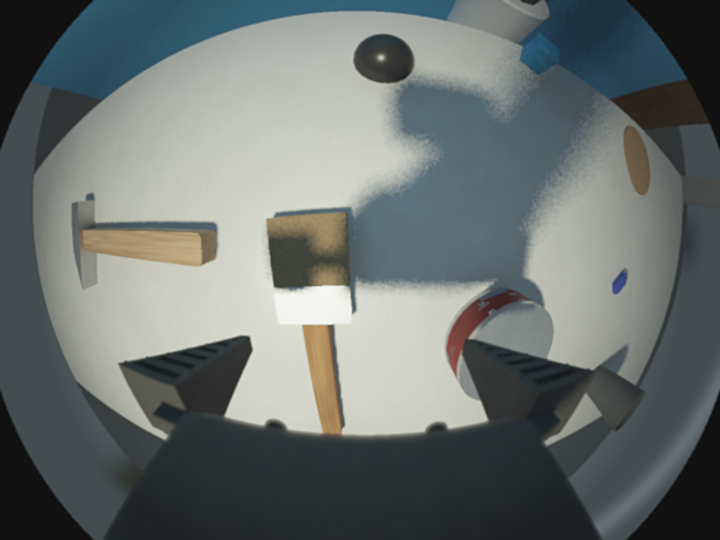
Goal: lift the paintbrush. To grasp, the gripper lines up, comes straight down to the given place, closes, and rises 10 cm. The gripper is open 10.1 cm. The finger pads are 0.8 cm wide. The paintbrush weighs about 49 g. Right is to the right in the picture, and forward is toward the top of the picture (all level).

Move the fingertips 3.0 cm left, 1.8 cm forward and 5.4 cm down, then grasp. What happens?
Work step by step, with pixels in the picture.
Open fingertips: (241, 276) and (389, 279)
Their height above the table: 0.8 cm
Way in: clear.
The fingers overlap it by 0.5 cm from their tips.
Width at the pads: 5.0 cm
Once gripped, the pads press on it head-on.
Weight: about 49 g
Center of mass: (316, 326), 3.5 cm horizontally from the middle of where it's gripped
The pads can hold that.
Answer: It's held firmly, and lifts cleanly.
